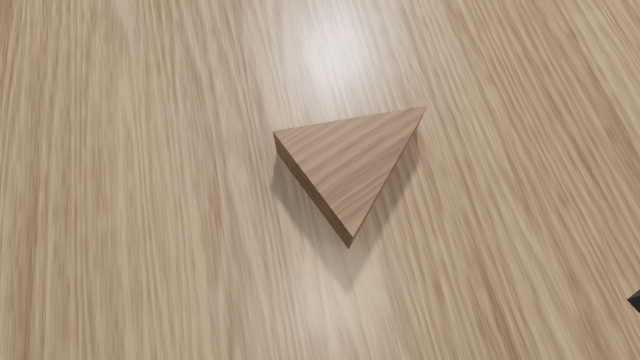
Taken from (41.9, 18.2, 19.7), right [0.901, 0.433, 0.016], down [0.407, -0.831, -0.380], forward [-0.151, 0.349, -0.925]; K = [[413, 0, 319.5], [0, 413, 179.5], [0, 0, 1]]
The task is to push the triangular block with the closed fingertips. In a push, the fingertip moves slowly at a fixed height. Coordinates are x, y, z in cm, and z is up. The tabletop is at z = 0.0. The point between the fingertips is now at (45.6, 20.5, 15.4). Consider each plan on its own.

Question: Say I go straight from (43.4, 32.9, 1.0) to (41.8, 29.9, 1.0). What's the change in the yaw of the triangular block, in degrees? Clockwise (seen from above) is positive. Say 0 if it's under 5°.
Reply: 0

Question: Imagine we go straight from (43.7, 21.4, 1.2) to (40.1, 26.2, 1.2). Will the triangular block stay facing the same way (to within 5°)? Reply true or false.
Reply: false

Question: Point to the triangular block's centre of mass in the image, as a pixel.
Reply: (349, 165)

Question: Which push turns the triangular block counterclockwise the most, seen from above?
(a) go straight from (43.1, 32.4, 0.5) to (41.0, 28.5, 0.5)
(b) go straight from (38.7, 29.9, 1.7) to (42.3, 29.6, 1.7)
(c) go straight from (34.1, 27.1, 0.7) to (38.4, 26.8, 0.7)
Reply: (c)

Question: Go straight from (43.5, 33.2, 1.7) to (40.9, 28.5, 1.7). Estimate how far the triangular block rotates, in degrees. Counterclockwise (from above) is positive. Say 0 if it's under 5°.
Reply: 0

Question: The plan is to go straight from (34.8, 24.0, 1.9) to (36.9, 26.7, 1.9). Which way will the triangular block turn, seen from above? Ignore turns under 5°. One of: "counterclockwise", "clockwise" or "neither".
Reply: clockwise

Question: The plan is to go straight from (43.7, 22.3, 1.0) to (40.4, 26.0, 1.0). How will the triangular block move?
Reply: It slides, and turns clockwise by about 30° (seen from above).
